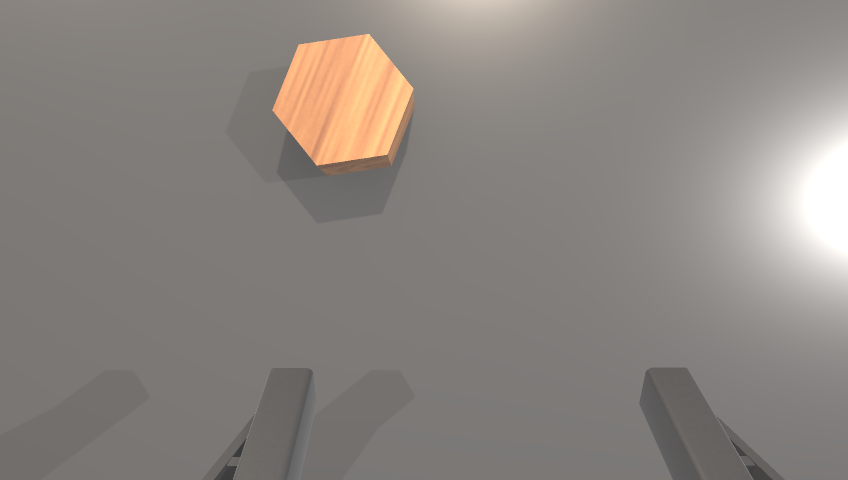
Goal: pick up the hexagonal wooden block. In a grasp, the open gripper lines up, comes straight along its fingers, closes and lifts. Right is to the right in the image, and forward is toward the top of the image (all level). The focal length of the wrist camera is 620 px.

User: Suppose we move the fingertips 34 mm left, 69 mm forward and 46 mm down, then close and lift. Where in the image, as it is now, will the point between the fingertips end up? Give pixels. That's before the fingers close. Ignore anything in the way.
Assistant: [330, 87]

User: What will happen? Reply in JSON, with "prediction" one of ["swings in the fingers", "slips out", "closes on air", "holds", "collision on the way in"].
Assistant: {"prediction": "holds"}

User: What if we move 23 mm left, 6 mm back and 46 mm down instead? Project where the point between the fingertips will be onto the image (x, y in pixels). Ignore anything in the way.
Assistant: [373, 376]
